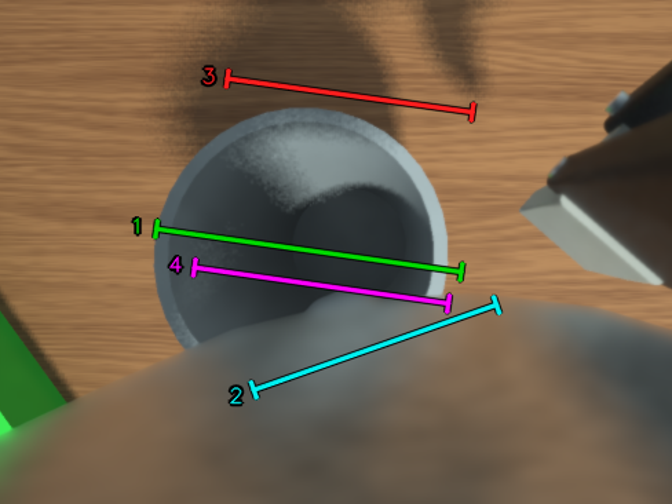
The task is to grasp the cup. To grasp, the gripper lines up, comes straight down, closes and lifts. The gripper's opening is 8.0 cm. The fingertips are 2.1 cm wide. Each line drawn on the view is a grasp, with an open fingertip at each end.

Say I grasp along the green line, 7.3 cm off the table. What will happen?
It's held firmly, and lifts cleanly.
